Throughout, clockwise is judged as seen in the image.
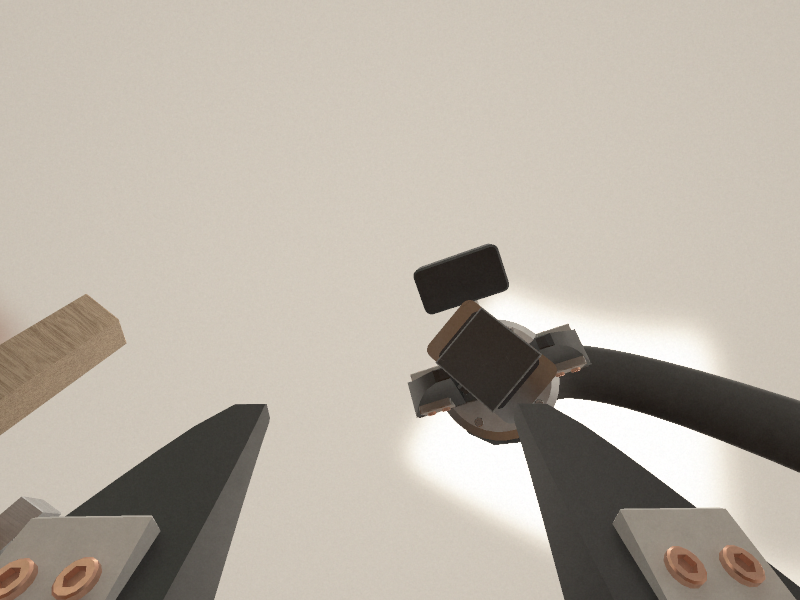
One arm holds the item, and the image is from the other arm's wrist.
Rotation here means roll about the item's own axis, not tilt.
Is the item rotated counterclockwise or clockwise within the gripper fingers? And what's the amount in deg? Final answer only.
Counterclockwise, 31.6°
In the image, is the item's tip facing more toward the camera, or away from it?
Toward
